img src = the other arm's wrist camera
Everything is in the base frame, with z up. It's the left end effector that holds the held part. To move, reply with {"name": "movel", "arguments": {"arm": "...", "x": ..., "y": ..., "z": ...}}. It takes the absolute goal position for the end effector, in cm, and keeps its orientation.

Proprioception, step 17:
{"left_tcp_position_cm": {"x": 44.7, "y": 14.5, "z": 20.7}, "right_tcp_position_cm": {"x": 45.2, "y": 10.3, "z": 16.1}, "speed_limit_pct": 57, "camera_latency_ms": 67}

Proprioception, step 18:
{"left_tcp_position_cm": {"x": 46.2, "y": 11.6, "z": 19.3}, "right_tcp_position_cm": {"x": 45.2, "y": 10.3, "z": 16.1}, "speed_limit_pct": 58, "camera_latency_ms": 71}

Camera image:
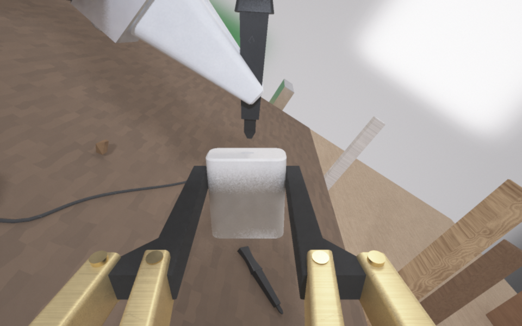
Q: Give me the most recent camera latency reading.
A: 71 ms
